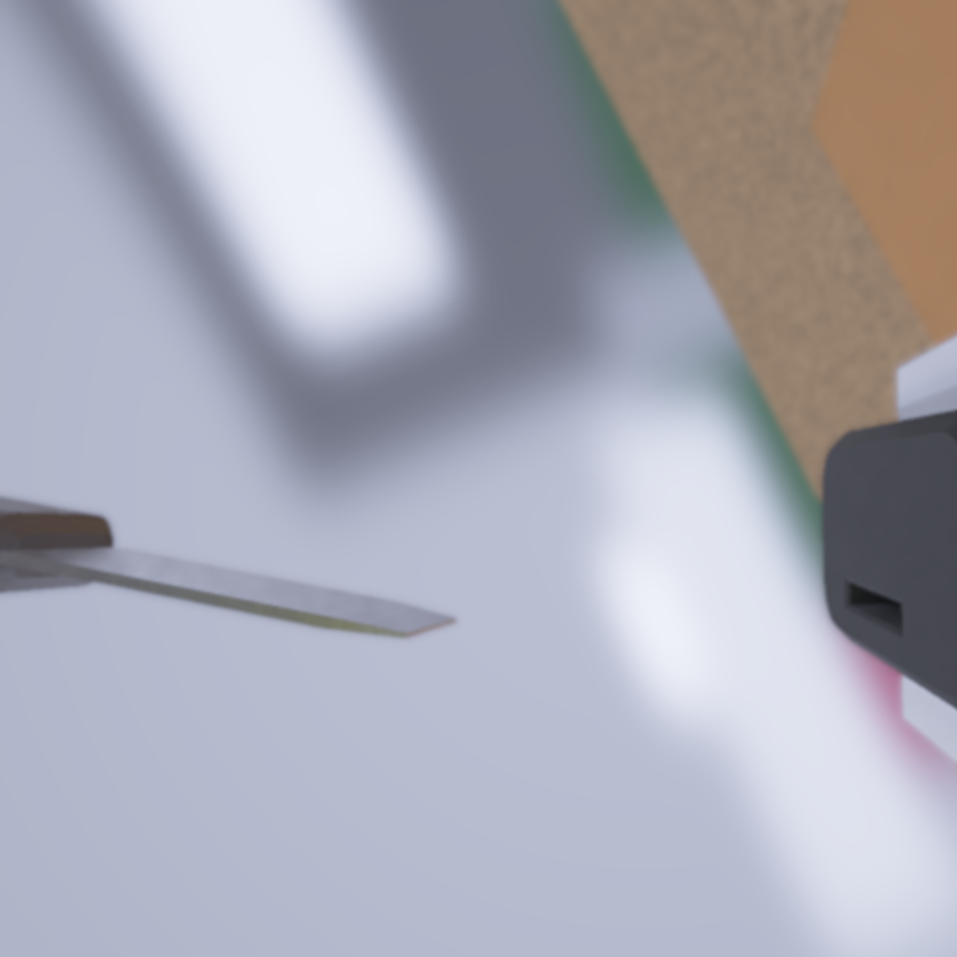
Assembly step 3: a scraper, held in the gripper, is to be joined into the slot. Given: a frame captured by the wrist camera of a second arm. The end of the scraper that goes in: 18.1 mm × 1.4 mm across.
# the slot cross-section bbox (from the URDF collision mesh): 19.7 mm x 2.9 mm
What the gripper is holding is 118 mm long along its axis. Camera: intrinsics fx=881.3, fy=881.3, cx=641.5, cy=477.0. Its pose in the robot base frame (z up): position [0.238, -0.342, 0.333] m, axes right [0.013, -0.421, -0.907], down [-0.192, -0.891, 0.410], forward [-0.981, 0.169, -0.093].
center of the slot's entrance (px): [870, 604]
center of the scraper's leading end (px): [433, 627]
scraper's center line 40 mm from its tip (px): [97, 560]
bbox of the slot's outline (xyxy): [845, 581, 900, 632]
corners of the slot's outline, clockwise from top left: [845, 581], [900, 604], [900, 632], [846, 605]
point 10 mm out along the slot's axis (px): [783, 606]
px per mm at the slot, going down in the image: 9.0
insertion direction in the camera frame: [1.00, -0.01, 0.05]
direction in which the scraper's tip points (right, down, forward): [0.98, 0.17, -0.13]
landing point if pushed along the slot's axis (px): [879, 617]

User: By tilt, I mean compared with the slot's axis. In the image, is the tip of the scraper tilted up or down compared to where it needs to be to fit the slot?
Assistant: down

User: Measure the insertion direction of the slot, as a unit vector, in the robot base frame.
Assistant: [-0.04, -0.40, -0.92]

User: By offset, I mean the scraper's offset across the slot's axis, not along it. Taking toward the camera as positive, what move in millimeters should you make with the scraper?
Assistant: -3 mm

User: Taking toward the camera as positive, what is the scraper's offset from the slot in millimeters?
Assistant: 3 mm

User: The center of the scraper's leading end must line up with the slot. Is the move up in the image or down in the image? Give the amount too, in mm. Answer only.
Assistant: up, 1 mm

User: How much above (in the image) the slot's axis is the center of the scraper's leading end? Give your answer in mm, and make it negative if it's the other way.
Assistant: -1

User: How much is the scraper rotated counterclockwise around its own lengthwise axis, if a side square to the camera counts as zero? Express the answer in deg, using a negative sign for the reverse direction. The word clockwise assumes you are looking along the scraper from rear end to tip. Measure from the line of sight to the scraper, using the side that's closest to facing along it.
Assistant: -10

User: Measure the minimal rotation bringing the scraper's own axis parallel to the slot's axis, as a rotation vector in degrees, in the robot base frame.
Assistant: [12, 8, -4]

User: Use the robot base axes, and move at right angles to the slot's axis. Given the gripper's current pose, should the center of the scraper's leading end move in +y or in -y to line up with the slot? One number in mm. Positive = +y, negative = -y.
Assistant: +1

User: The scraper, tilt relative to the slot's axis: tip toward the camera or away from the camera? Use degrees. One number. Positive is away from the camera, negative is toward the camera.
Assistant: -9

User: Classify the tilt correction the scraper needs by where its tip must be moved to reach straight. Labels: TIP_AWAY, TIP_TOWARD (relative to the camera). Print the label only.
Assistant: TIP_AWAY

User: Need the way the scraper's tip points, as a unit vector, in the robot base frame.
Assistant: [0.11, -0.58, -0.81]
